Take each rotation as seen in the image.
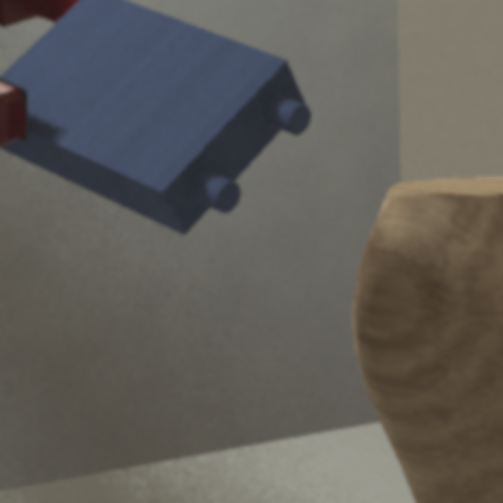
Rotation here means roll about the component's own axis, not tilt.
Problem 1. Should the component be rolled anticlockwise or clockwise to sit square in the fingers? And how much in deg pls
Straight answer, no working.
28° clockwise
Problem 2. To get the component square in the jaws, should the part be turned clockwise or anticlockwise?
clockwise
